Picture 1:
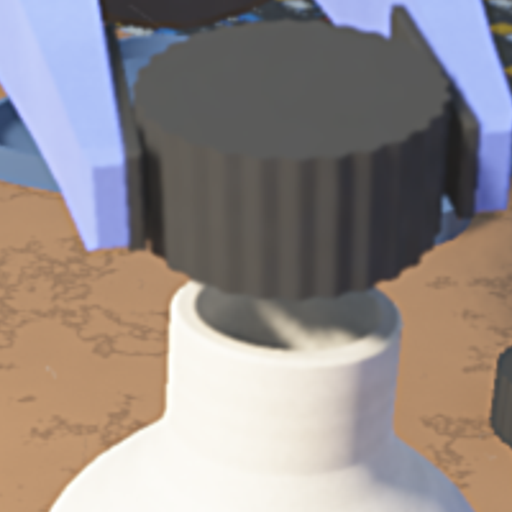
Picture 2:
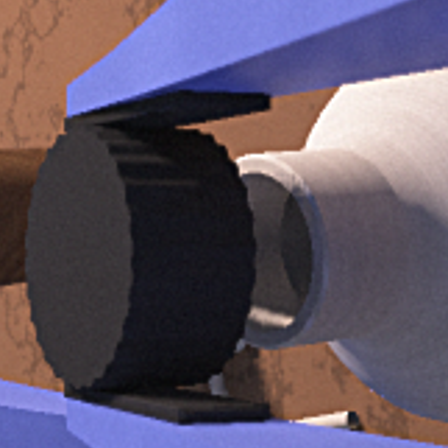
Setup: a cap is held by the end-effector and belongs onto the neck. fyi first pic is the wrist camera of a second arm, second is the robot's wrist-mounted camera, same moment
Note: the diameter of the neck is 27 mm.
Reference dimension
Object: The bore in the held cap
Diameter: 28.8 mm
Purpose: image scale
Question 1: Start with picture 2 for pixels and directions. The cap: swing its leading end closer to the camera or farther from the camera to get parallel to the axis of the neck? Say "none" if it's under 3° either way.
farther
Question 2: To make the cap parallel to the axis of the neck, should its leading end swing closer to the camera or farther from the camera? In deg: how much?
farther, 8°
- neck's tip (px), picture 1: (288, 307)
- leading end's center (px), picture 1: (291, 215)
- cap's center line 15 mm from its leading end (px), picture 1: (291, 97)
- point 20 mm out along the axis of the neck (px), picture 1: (299, 146)
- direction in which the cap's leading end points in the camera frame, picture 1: [-0.02, 0.87, 0.50]
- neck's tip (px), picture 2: (256, 252)
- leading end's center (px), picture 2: (188, 257)
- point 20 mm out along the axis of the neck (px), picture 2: (136, 266)
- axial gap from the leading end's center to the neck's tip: 11.6 mm
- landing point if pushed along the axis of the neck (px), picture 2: (256, 249)
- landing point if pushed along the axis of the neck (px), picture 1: (284, 307)
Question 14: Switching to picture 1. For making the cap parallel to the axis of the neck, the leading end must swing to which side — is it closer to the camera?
yes
